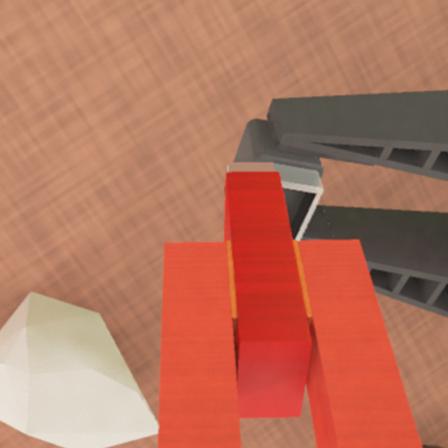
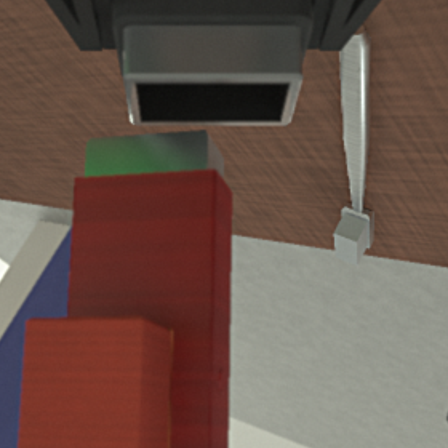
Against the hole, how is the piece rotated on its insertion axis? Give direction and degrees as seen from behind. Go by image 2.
Anticlockwise 15°
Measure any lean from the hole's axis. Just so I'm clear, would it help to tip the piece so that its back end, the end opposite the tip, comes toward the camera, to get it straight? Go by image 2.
Yes
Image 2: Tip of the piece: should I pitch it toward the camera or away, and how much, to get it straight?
Away, 3°
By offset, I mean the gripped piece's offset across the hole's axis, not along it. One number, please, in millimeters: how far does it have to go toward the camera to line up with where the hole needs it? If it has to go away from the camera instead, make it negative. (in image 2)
+10.6 mm
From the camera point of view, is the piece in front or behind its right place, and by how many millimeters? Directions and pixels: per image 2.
Behind, 10.6 mm
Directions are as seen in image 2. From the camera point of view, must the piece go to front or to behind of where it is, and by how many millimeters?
To front, 10.6 mm
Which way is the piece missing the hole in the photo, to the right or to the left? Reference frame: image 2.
It's missing it to the left.
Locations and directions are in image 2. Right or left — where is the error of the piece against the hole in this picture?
Left
